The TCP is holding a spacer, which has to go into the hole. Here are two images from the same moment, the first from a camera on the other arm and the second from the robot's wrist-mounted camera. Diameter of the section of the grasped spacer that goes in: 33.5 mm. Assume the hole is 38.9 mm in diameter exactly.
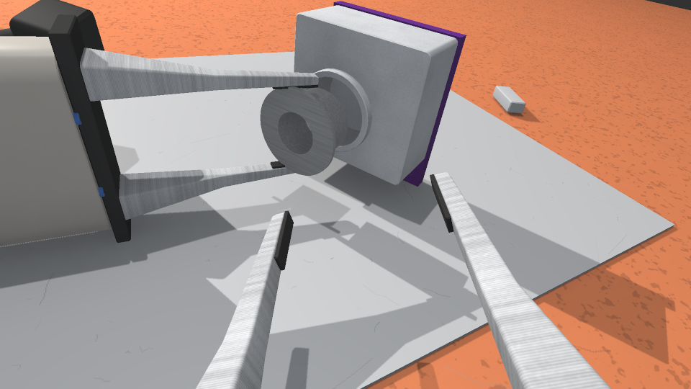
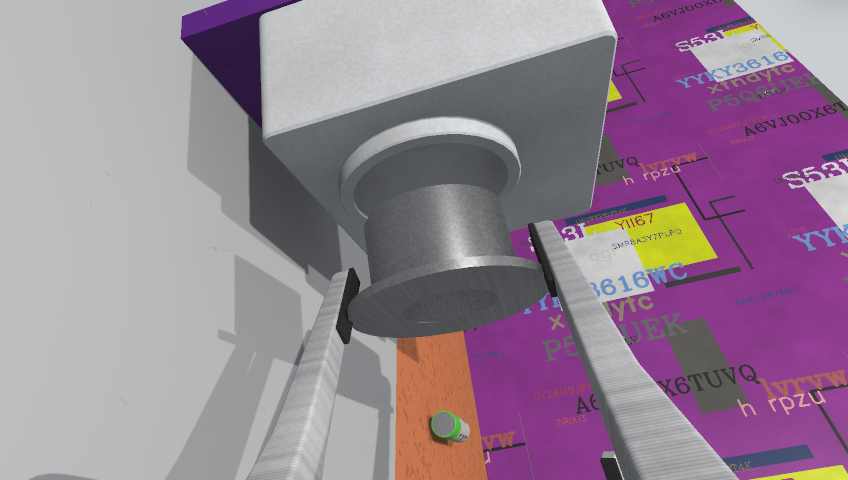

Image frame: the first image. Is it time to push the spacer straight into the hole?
Yes. It's lined up and straight, so push it straight in.
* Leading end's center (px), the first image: [320, 119]
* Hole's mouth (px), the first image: [331, 113]
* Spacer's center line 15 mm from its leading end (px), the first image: [303, 129]
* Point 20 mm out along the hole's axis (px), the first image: [308, 125]
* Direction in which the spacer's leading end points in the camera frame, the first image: [0.54, -0.45, 0.71]
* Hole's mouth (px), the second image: [431, 191]
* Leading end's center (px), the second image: [433, 222]
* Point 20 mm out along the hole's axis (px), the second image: [445, 264]
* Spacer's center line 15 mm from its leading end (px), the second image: [444, 279]
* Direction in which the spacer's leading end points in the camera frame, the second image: [-0.17, -0.90, 0.41]
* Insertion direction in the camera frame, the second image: [-0.16, -0.90, 0.42]
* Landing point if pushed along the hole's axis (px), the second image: [427, 191]
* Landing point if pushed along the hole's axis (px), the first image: [330, 114]

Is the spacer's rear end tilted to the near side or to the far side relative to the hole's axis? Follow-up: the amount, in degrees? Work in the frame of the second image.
Far side, 0.2 degrees

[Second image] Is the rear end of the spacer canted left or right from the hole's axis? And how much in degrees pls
Right, 0.3 degrees

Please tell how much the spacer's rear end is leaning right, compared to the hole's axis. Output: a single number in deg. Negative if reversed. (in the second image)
+0.3

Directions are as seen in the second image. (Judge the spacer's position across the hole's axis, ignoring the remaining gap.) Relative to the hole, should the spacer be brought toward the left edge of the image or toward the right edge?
It should be brought toward the right edge.

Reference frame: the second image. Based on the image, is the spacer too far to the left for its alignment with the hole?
Yes
